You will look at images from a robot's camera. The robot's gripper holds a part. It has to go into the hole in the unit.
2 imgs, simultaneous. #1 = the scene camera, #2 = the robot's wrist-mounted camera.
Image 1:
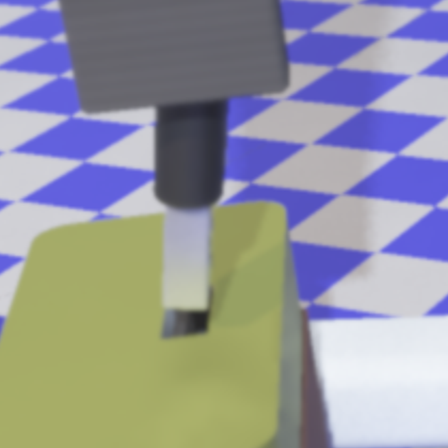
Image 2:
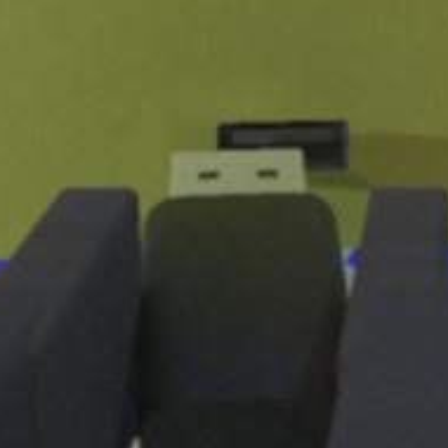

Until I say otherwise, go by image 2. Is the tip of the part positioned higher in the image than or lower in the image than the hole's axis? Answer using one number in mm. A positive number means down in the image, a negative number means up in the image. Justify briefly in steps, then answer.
Tip at (237, 172), hole at (283, 146)
Gap along the axis ≈ 5.0 mm
Pushed straight in, it lands at (236, 159)
Its miss has a component of 11.1 px down in the image
Scale that way ≈ 10.16 px/mm
Offset = 11.1 / 10.16 = 1.1 mm
Final answer: 1.1
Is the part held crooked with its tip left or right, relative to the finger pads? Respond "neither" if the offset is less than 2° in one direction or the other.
left
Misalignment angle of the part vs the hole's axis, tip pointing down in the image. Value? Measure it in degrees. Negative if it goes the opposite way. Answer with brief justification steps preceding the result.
Tip at (237, 172)
30 mm back along its center line: (245, 323)
If it were straight, that would be at (243, 262)
The difference has a component of 62.7 px down in the image
At about 11.99 px/mm, that's 62.7 / 11.99 = 5.2 mm
Its rear end leans asin(5.2 / 30) = 10° that way, so its tip points up in the image
Final answer: -10
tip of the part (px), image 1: (188, 285)
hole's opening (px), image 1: (187, 311)
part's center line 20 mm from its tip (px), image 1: (192, 106)
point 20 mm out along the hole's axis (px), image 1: (158, 139)
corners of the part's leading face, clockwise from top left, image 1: (170, 261), (212, 262), (207, 310), (162, 309)
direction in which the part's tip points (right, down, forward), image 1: [-0.08, 0.93, 0.36]
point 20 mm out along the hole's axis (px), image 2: (292, 199)
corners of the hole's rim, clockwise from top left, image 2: (216, 122), (348, 119), (349, 171), (217, 174)
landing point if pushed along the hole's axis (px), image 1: (195, 328)
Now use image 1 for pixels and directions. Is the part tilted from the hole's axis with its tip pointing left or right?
left
